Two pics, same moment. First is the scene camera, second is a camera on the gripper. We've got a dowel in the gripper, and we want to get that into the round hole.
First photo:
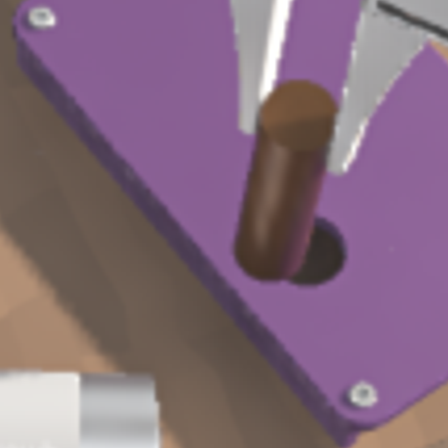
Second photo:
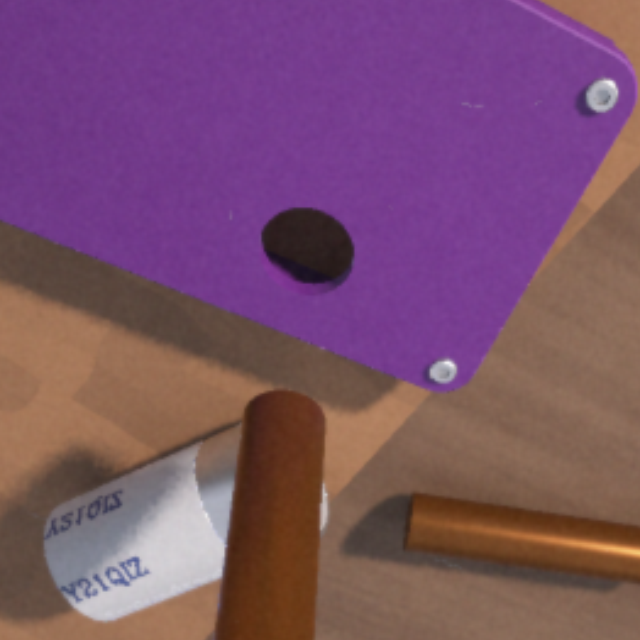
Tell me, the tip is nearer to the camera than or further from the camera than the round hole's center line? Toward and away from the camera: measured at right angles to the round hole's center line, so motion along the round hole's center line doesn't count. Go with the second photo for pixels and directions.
Further
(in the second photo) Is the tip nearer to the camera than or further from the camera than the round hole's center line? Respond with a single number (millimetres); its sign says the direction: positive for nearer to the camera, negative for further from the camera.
-15
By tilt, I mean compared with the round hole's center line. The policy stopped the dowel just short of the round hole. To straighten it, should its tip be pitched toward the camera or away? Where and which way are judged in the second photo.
Its tip should be pitched away from the camera.
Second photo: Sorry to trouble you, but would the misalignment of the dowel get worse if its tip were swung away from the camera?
No
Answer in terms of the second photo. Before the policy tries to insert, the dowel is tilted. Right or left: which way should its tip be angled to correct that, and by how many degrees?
Right, 4 degrees
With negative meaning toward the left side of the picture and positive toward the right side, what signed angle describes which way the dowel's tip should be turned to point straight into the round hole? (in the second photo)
+4°
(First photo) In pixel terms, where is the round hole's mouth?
(305, 249)
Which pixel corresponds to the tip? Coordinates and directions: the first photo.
(268, 249)
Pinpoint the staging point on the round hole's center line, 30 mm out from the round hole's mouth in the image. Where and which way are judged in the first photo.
(324, 169)
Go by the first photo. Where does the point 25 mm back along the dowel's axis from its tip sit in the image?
(281, 195)
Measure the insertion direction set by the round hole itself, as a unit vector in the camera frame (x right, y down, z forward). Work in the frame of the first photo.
[-0.01, 0.48, 0.87]
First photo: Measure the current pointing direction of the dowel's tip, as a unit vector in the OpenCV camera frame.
[0.01, 0.38, 0.93]
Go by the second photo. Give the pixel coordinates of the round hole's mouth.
(306, 252)
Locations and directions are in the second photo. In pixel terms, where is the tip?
(284, 421)
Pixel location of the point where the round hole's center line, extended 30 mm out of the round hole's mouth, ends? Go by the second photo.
(285, 359)
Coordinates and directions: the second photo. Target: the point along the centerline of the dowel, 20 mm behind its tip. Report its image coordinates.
(275, 520)
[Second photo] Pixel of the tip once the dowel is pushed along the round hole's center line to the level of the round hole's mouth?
(300, 336)
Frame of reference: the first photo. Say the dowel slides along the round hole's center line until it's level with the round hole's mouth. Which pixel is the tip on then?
(255, 310)
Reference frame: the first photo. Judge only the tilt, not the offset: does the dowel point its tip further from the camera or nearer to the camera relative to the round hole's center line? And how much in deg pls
7 degrees further
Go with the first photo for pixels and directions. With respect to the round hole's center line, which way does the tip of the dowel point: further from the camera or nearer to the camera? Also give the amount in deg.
7 degrees further
